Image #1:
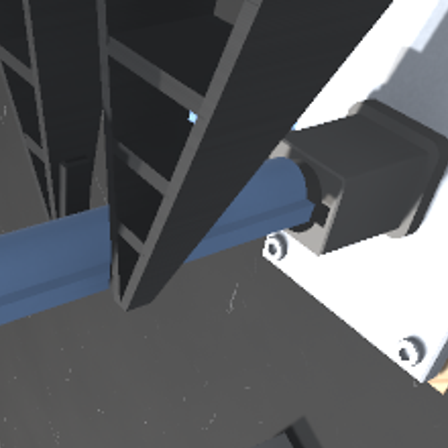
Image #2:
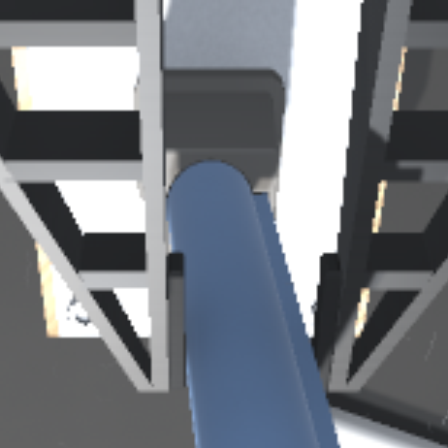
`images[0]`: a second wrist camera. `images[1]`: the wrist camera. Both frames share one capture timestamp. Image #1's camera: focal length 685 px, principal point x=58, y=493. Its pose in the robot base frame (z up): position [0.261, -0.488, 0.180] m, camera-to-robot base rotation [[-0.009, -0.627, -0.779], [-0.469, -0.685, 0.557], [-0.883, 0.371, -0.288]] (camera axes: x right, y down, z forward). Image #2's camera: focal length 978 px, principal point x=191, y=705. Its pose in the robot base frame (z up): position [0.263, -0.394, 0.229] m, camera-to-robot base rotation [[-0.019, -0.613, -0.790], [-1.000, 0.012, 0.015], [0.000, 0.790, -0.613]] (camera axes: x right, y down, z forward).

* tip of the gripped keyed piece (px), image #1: x=282, y=192
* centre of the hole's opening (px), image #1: x=296, y=197
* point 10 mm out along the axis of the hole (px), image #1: x=255, y=209
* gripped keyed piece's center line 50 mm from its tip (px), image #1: x=61, y=260
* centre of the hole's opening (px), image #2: x=210, y=206
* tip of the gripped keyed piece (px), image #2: x=209, y=206
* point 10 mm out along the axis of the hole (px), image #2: x=211, y=239
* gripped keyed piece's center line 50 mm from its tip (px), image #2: x=245, y=393
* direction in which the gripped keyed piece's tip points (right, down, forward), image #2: [-0.07, -0.75, 0.65]
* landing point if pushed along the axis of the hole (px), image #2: x=209, y=193
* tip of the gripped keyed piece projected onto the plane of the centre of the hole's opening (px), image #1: x=298, y=187
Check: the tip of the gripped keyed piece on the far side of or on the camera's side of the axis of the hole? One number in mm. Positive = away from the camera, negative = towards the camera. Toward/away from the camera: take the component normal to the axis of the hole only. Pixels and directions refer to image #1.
-1.0
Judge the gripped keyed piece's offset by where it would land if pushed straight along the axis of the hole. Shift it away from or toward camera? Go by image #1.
Away
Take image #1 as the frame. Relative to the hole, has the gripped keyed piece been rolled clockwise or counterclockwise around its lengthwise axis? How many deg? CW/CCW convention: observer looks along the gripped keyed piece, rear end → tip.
0°
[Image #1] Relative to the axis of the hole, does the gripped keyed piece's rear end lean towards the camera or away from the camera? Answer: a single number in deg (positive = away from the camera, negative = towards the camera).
-5
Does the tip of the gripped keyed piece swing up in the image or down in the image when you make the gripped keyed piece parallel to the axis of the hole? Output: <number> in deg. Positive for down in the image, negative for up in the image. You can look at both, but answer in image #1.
0
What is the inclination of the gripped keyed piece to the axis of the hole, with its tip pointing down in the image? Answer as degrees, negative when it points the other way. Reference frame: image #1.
0
